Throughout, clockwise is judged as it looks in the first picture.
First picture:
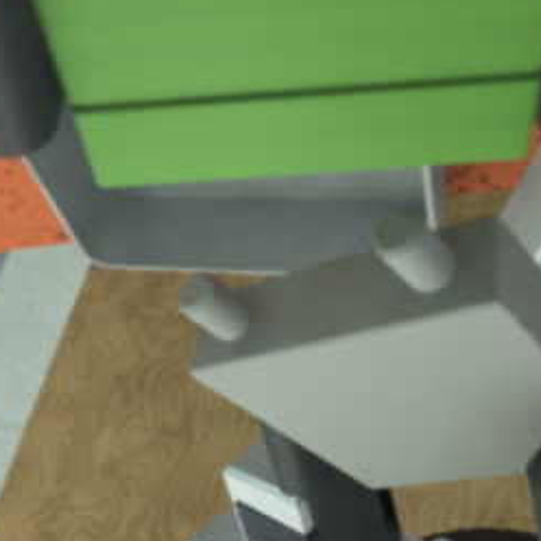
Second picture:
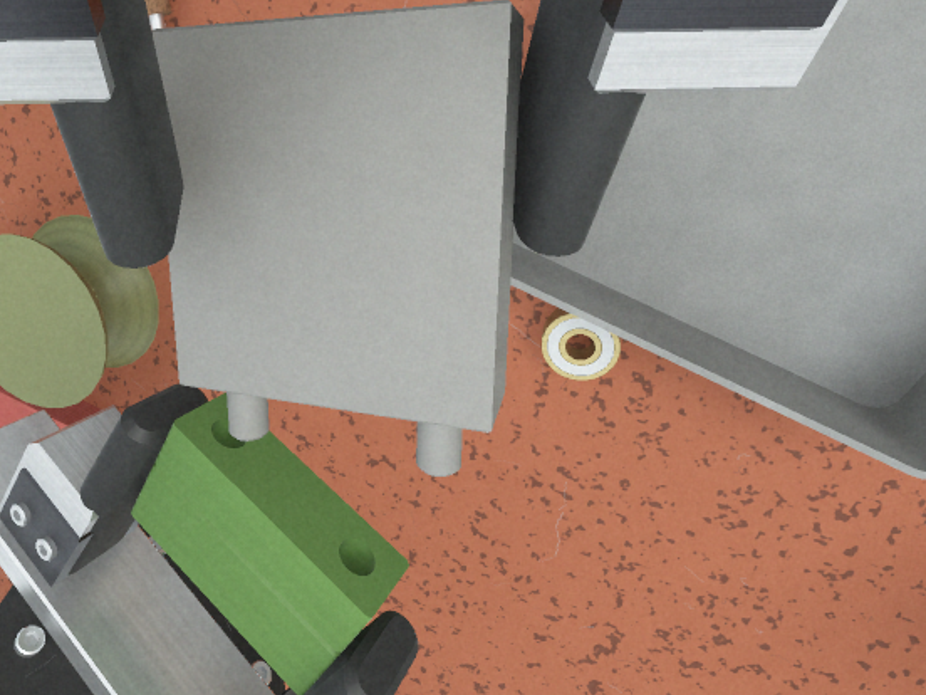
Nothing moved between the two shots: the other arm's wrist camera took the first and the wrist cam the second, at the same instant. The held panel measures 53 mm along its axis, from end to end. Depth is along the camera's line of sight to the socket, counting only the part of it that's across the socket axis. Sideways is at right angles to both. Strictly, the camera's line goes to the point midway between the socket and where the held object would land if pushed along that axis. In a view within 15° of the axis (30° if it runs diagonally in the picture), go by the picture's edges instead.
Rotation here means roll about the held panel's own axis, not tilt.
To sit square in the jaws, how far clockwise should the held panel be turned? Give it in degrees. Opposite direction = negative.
24

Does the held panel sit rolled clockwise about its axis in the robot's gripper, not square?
No
